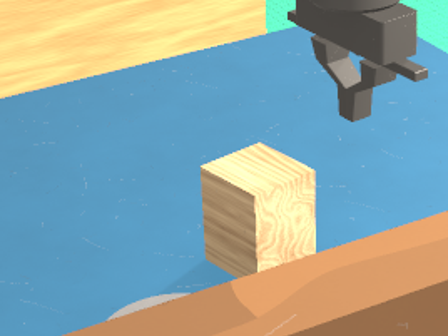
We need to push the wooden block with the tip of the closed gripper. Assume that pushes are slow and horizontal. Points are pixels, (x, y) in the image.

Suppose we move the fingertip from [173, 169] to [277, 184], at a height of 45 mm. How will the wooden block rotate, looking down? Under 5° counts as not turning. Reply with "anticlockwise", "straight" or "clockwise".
clockwise
